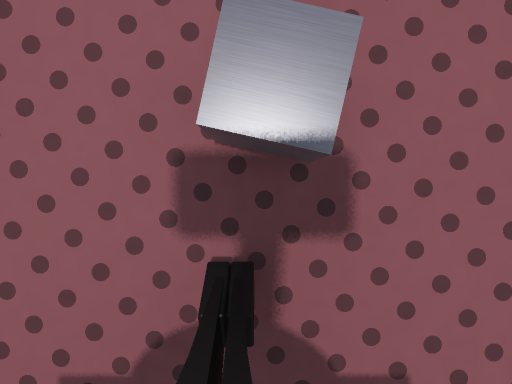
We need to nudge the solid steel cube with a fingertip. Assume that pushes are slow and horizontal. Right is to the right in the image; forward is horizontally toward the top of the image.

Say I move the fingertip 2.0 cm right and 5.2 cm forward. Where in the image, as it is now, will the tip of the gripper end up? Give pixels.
(287, 130)

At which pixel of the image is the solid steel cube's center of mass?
(275, 90)

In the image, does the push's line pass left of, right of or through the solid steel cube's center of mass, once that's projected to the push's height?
Right of it

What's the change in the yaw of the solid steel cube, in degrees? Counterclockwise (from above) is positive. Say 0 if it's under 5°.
17

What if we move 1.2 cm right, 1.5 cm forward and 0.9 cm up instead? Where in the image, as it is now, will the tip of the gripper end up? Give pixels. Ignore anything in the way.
(266, 240)

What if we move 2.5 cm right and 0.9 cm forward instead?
(301, 251)

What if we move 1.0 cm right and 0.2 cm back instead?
(259, 281)
